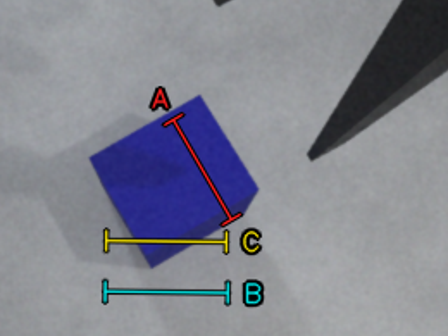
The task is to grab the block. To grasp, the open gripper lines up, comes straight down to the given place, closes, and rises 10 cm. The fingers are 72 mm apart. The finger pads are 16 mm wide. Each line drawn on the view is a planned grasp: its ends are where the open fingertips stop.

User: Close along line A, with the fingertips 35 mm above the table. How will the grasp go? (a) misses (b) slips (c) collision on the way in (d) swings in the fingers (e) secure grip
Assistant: e
